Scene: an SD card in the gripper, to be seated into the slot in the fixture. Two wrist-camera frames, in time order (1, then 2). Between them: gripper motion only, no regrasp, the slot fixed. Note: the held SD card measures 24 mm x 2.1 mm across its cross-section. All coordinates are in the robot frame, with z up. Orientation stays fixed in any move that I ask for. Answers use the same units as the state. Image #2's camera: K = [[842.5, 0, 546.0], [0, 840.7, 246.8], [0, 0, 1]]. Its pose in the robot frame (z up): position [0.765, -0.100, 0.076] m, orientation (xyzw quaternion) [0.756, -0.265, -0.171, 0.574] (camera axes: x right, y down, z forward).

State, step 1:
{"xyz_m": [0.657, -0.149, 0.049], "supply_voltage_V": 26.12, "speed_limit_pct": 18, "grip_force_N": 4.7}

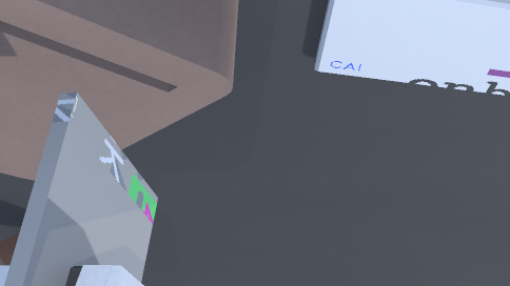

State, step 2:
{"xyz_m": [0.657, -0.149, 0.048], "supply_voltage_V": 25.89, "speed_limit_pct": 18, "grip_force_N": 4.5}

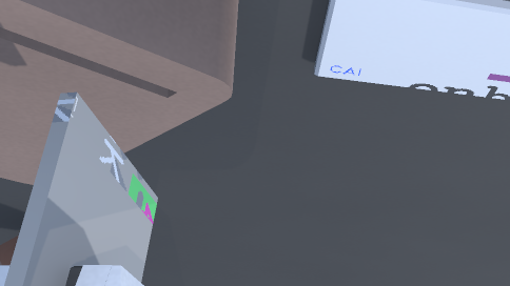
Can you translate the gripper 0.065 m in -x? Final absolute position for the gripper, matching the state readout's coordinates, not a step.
[0.592, -0.149, 0.048]

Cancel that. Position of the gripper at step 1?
[0.657, -0.149, 0.049]

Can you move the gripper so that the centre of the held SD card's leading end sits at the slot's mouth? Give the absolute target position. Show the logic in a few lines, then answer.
Now at [0.657, -0.149, 0.048]
Move by [0.000, 0.005, -0.011]
x: 0.657 + 0.000 = 0.657
y: -0.149 + 0.005 = -0.144
z: 0.048 - 0.011 = 0.037
So: [0.657, -0.144, 0.037]
